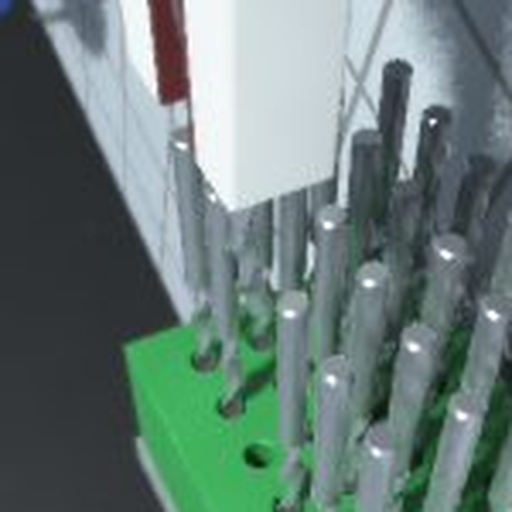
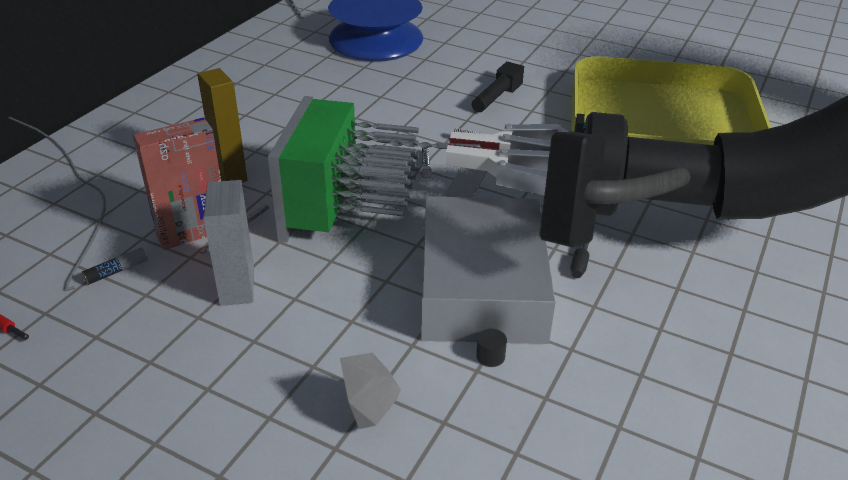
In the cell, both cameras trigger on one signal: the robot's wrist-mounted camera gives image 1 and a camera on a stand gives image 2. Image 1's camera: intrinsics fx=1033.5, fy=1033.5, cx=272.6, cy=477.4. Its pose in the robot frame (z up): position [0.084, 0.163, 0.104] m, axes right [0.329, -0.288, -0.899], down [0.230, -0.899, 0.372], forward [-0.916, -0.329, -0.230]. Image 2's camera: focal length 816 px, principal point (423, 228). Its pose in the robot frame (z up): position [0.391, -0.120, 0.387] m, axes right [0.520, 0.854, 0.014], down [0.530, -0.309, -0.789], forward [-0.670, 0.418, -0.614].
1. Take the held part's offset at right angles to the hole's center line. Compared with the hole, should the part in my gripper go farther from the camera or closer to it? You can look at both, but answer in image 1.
It should go closer to the camera.

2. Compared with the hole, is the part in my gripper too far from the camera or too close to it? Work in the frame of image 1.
It's too far from the camera.

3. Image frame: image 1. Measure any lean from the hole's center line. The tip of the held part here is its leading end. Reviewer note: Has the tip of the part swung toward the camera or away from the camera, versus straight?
The tip has swung 14° away from the camera.

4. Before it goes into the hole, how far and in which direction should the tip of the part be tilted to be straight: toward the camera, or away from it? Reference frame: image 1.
14° toward the camera

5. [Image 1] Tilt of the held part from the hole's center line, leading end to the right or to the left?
Right

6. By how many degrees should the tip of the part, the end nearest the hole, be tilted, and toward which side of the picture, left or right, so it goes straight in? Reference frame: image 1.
4° to the left

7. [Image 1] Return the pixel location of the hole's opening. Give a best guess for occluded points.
(259, 453)

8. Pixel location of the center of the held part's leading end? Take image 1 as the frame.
(253, 303)

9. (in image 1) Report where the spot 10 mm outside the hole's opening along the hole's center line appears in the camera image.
(259, 422)

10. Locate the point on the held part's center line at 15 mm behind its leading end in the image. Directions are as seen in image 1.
(243, 252)

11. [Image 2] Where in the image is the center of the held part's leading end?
(391, 142)

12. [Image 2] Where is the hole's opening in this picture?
(344, 139)

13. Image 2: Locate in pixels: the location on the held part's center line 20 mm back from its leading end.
(415, 144)

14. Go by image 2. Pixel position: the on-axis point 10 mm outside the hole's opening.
(357, 140)

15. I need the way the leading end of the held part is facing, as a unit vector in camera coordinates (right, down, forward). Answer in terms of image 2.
[-0.93, -0.09, 0.37]

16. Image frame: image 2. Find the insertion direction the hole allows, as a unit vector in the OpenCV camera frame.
[-0.99, -0.12, 0.13]

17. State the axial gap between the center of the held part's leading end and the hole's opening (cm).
3.5 cm

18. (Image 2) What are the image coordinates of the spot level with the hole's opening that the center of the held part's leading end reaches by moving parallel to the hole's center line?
(345, 138)

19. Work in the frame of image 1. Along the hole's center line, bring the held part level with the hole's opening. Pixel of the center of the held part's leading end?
(256, 432)

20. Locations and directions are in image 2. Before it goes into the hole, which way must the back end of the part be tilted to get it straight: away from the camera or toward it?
The back end must be tilted 14° away from the camera.

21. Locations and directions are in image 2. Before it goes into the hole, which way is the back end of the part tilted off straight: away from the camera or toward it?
The back end is tilted 14° toward the camera.
